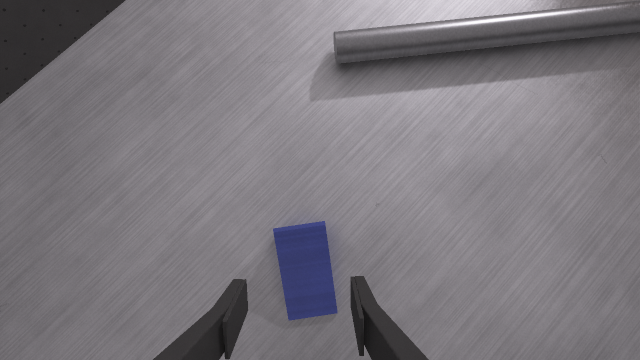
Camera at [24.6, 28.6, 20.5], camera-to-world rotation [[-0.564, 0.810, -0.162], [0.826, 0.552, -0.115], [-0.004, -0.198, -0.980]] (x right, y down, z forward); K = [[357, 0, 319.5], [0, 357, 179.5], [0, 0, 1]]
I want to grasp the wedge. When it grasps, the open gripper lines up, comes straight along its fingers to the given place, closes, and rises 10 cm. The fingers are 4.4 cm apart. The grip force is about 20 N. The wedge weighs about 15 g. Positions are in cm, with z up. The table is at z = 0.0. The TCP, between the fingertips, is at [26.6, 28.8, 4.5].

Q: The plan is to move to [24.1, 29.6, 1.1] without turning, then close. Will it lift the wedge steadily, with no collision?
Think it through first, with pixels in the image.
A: Open fingertips: [301, 256] and [384, 254]
Their height above the table: 1.1 cm
Way in: a finger hits the wedge at [289, 248].
Answer: No
